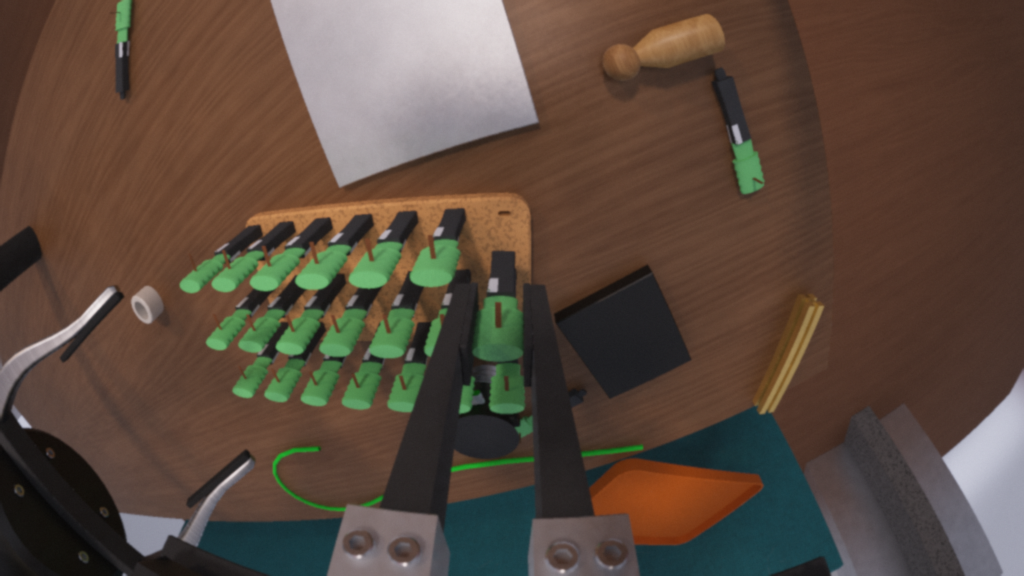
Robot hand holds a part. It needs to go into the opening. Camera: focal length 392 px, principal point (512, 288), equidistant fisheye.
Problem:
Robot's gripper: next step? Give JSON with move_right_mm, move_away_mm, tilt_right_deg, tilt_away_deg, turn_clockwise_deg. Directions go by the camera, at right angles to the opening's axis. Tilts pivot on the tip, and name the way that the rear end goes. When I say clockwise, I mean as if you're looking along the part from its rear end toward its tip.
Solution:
{"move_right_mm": -1.0, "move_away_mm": -10.0, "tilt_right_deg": 0, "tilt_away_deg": 0, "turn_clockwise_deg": -2}
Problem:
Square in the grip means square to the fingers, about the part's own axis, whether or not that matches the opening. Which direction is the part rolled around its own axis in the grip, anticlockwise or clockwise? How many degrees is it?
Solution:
0°
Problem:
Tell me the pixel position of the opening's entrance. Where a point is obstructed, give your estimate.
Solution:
(504, 213)
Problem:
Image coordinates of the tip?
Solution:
(503, 252)
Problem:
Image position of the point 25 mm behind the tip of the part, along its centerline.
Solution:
(502, 281)
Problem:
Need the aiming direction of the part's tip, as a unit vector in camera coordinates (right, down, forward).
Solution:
[0.01, -0.52, 0.85]
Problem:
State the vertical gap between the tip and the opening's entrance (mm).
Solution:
22.5
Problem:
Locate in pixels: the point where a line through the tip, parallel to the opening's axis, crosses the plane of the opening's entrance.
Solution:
(505, 232)
